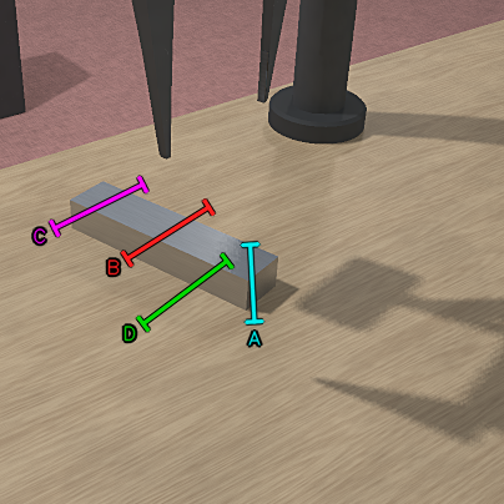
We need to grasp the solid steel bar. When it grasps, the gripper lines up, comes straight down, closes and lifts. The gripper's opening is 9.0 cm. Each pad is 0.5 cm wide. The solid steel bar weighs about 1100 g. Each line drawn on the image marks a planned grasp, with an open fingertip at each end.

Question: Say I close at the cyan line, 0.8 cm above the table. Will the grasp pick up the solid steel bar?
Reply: No
